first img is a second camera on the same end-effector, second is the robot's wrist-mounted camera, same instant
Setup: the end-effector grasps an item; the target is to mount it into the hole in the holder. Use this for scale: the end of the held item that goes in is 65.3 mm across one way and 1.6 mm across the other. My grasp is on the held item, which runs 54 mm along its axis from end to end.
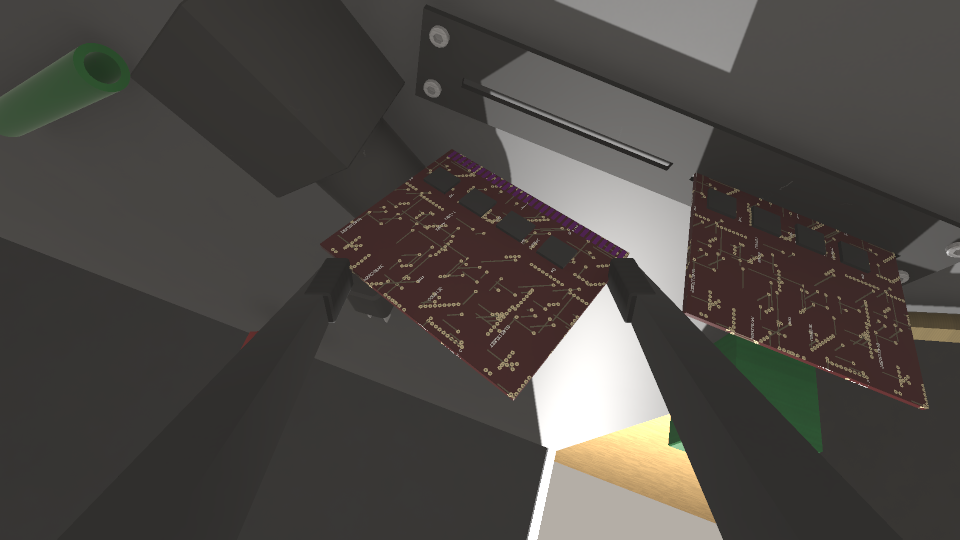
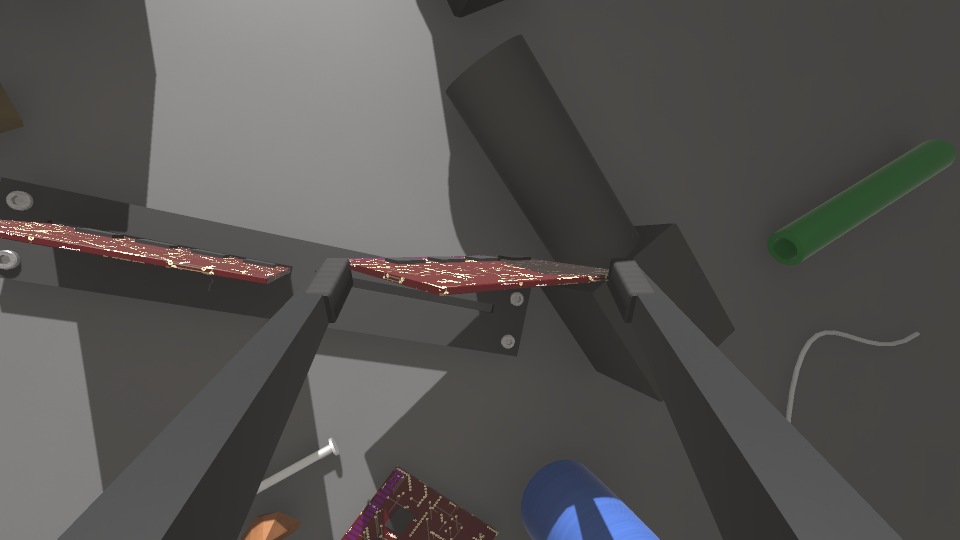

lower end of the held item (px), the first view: [533, 198]
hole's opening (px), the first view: [566, 125]
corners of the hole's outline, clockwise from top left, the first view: [463, 77], [673, 163], [666, 170], [461, 87]
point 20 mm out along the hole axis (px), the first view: [551, 171]
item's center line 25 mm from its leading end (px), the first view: [481, 246]
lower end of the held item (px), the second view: [430, 259]
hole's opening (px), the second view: [409, 293]
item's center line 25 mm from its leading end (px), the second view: [478, 267]
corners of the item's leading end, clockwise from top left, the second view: [336, 258], [502, 255], [501, 259], [336, 264]
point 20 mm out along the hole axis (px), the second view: [419, 299]
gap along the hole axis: 19.3 mm
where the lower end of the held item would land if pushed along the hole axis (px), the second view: [420, 257]
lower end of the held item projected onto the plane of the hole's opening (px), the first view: [547, 155]

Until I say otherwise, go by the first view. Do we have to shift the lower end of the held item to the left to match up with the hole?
no

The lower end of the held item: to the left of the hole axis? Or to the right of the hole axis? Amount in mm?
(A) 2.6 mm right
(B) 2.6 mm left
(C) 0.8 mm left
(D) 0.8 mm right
B

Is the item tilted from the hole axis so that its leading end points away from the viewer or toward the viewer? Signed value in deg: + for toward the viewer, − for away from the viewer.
-3

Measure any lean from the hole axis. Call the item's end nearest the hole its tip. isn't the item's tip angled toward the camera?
no

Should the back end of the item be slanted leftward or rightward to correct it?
It should be slanted rightward.

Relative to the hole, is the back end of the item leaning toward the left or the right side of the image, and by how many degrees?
Toward the left side, 22 degrees

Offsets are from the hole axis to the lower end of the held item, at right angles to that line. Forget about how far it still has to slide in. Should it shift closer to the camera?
Yes

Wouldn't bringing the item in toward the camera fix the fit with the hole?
Yes

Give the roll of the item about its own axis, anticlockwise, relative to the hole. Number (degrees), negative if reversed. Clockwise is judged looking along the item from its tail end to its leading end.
12

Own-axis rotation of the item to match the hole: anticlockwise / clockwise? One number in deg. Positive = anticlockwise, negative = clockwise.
-12
